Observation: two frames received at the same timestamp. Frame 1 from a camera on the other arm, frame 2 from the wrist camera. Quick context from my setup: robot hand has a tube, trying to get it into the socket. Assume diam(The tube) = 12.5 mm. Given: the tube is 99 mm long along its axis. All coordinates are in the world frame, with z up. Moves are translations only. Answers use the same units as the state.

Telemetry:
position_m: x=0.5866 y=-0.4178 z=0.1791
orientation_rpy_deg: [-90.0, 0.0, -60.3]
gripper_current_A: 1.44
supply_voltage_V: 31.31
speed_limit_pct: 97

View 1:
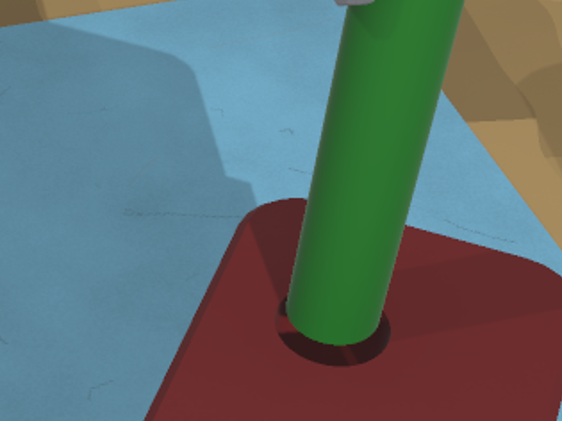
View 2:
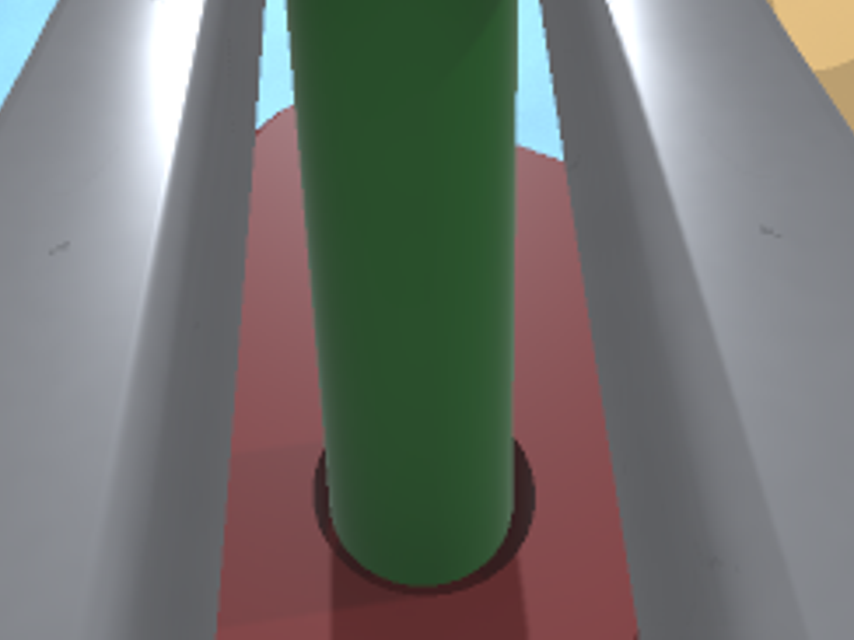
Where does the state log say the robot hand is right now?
x=0.5866 y=-0.4178 z=0.1791
